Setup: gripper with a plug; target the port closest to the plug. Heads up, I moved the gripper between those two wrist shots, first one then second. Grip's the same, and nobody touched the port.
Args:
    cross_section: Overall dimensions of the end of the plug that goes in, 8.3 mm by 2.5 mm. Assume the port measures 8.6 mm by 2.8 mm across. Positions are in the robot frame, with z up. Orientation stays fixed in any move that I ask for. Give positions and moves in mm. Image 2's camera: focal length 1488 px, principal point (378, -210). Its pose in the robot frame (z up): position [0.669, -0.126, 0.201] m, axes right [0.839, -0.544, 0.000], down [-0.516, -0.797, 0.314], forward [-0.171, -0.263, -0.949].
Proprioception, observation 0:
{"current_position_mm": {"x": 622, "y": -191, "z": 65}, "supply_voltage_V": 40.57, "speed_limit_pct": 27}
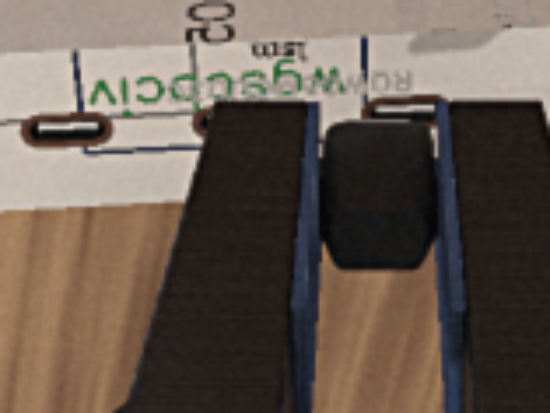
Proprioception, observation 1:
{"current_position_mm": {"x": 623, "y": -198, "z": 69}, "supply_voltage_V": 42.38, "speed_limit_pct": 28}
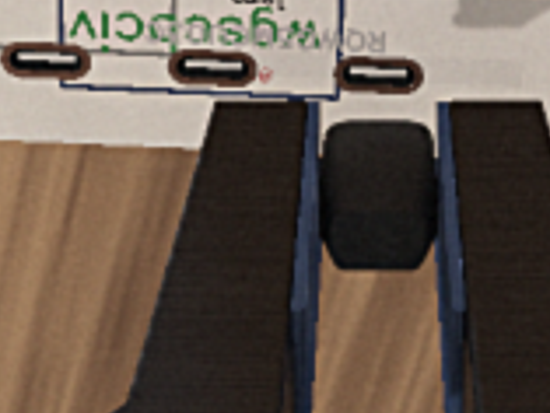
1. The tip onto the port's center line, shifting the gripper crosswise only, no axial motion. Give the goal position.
{"x": 623, "y": -197, "z": 69}

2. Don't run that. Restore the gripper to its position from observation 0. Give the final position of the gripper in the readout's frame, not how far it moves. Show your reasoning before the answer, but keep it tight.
Now at {"x": 623, "y": -198, "z": 69}
Move by {"x": -1, "y": 7, "z": -4}
x: 623 - 1 = 622
y: -198 + 7 = -191
z: 69 - 4 = 65
Final answer: {"x": 622, "y": -191, "z": 65}

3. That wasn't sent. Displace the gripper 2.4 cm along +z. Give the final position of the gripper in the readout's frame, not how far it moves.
{"x": 623, "y": -198, "z": 93}
